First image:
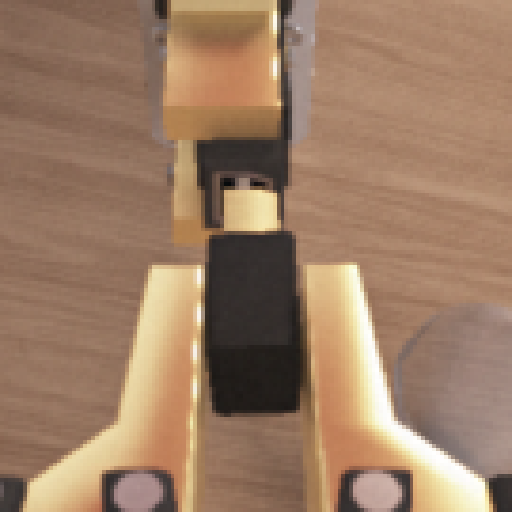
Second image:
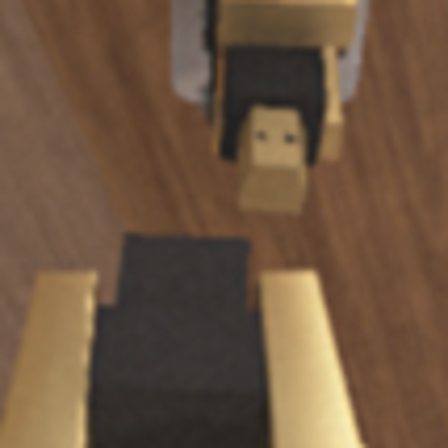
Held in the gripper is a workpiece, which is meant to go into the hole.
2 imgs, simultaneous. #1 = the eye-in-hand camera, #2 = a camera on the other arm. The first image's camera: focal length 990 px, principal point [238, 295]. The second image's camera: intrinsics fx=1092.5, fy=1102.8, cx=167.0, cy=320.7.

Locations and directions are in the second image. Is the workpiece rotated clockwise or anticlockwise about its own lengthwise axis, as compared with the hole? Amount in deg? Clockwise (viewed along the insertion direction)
3° anticlockwise
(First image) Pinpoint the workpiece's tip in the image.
[251, 210]
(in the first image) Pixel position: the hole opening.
[243, 197]
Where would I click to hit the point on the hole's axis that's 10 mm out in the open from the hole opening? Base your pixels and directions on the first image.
[243, 238]
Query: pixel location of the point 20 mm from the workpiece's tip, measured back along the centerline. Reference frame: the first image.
[253, 308]
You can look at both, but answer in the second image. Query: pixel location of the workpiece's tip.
[272, 189]
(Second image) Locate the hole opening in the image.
[186, 277]
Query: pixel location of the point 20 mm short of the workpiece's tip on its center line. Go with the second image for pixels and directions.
[271, 97]
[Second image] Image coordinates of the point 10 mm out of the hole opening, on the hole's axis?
[190, 221]
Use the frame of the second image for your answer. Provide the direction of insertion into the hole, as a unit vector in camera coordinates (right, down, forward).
[-0.06, 0.71, -0.70]
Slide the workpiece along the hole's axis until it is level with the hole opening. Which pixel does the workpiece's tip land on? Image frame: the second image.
[272, 273]
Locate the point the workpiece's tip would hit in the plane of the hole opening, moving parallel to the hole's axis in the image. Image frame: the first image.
[251, 147]
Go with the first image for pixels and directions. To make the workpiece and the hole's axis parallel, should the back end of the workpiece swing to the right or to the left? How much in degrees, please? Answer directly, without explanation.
0°
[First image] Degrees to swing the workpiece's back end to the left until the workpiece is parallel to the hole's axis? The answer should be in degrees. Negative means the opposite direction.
0
